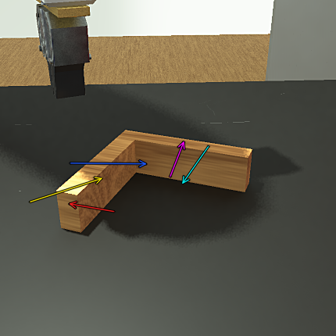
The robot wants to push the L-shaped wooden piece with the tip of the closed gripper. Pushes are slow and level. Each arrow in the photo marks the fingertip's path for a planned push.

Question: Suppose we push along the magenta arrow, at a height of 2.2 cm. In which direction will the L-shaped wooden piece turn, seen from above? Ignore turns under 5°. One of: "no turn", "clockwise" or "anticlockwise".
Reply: anticlockwise
